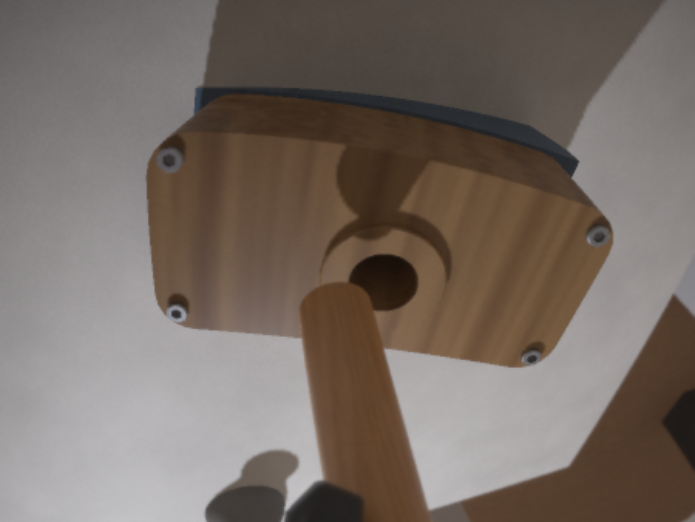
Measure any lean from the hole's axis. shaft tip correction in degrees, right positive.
9.9

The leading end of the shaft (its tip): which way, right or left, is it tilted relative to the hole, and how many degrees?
Left, 9.9°

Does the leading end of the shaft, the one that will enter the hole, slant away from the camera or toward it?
toward

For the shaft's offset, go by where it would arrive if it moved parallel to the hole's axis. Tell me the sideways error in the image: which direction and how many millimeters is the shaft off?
Left, 9.8 mm

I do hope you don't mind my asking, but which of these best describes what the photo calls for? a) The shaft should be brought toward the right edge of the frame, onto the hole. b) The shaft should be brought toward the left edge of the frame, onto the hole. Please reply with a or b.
a

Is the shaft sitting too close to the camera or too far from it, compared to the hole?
Too close

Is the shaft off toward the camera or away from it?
toward

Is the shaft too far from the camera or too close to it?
Too close to the camera, by 1.3 mm.
